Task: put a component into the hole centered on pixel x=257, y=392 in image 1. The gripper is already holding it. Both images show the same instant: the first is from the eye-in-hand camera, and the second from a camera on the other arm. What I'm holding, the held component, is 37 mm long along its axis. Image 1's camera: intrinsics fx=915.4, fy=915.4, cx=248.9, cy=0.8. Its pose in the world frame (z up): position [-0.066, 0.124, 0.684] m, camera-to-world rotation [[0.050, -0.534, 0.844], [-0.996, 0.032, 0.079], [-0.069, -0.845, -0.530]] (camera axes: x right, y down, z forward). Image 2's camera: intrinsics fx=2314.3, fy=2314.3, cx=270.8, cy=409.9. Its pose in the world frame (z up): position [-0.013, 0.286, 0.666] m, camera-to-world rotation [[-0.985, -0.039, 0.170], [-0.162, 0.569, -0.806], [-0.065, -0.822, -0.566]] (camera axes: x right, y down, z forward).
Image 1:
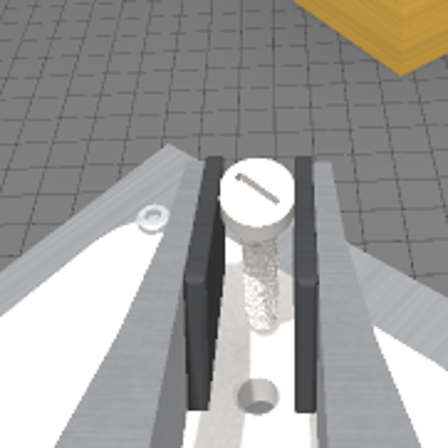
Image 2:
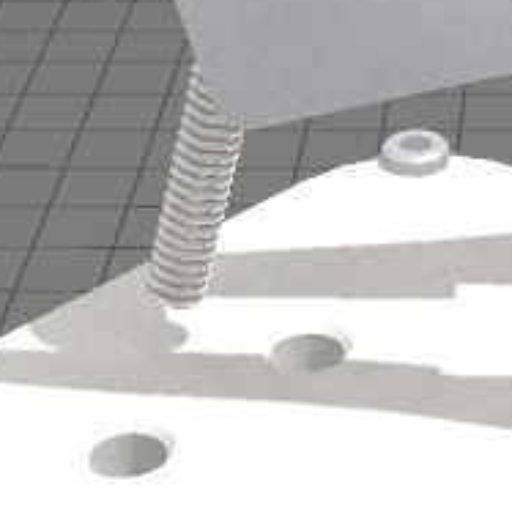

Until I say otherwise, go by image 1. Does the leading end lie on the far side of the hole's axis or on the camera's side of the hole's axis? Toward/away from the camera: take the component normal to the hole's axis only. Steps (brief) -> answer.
Image 1: leading end at (262, 314), hole at (257, 392)
Image 2: leading end at (174, 293), hole at (306, 346)
Let g be the gap along the axis, d the offset away from image 1's camera, and s the offset to the right in image 1
s ≈ 1.8 mm
In image 1 it looks 10.8 mm out along the axis: 0.57 g + 0.82 d - 0.01 s = 10.8
In image 2 it looks 4.9 mm out along the axis: 0.84 g + 0.04 d + 0.54 s = 4.9
Solving: g = 4.2 mm, d = 10.3 mm
Final answer: far side
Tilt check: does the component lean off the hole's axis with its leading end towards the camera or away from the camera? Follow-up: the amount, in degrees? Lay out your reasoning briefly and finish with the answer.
If it were straight, the component would be seen about 39° from end-on
It's seen about 23° from end-on
Its upper end leans 39 - 23 = 16° towards the camera, so its leading end points away from the camera
Final answer: 16 degrees away
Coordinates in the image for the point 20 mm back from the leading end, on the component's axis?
(259, 253)
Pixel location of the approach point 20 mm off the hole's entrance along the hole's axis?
(248, 299)
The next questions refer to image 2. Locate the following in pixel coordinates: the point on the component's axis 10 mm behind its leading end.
(199, 184)
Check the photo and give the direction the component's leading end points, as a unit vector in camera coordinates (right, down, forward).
[-0.21, 0.81, 0.55]
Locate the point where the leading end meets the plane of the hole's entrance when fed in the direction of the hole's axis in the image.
(179, 338)
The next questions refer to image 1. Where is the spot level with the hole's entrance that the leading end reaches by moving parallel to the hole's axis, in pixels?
(264, 332)
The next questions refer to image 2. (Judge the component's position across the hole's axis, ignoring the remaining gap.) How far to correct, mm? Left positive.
-10.0 mm
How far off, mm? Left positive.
10.0 mm
